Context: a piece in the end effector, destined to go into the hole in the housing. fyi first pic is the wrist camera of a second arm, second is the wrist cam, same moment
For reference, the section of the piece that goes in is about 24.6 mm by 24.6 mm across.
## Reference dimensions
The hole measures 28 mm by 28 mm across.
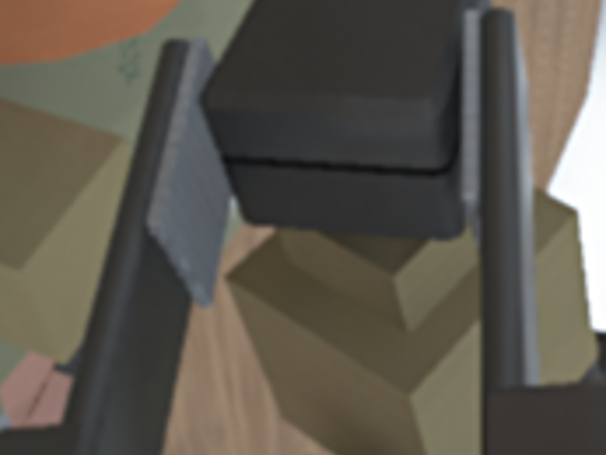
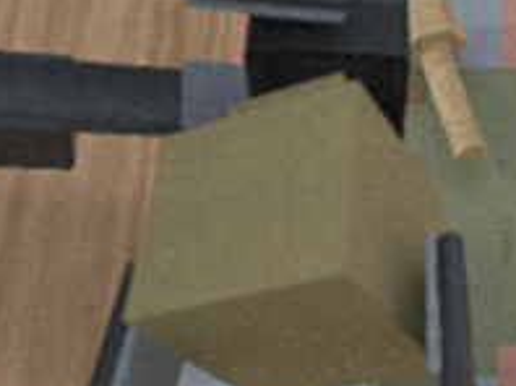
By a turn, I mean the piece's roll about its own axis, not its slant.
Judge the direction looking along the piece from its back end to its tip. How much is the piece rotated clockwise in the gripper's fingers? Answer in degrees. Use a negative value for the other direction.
-17

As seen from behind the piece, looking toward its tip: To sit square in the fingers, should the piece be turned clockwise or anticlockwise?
clockwise
